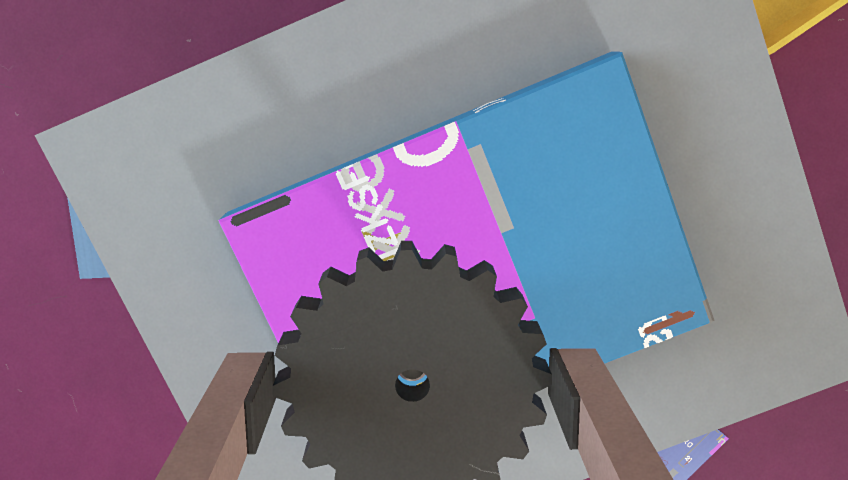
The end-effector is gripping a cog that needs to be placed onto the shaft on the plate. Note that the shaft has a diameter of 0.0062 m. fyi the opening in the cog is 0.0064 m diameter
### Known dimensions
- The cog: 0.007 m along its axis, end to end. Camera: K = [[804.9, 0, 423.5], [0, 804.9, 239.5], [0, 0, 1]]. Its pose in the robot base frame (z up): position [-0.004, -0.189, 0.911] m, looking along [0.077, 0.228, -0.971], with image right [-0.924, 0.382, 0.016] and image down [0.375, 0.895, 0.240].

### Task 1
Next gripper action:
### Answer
It's lined up and straight, so slide it straight on.

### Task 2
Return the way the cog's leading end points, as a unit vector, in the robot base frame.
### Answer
[0.00, 0.01, -1.00]

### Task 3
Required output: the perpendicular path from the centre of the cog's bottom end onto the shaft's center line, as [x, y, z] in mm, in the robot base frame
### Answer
[0.0, 0.0, 0.0]

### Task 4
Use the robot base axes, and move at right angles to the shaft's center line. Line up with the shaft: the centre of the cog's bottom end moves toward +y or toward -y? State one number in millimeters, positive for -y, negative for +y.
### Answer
0.0

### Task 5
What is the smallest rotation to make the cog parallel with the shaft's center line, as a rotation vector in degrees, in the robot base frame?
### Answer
[0, 0, 0]

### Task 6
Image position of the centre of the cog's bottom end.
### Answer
(412, 370)

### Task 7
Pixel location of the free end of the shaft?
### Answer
(412, 367)

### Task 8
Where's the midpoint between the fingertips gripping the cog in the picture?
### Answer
(412, 372)

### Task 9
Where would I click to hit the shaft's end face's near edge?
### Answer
(412, 356)

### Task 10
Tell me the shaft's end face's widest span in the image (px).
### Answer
25

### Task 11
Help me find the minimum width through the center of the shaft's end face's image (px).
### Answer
23

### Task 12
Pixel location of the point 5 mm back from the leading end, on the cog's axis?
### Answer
(412, 380)

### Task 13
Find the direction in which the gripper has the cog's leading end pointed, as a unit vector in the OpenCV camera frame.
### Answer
[-0.01, -0.24, 0.97]

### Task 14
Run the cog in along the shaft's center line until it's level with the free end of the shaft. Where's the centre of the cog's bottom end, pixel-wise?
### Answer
(412, 367)
